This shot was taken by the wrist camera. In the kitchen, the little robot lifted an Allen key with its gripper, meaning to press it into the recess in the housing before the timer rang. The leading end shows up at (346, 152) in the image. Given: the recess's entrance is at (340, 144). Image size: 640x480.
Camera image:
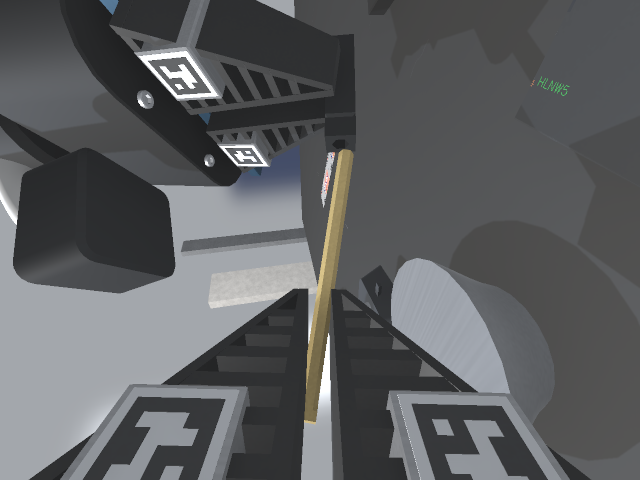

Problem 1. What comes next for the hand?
Tilt the Allen key's rear end 8 degrees right, pivoting on its leading end. Twist it 5 degrees counterclockwise, as seen from its rear end. Move the Allen key 1.8 mm left and 0.6 mm to the near side. Then guide it straight in.
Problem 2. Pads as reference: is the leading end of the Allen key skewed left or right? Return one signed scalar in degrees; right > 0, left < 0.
8
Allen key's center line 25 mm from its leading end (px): (334, 229)
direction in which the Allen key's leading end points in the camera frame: [0.16, -0.96, 0.25]
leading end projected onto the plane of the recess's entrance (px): (346, 145)
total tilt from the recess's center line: 8 degrees
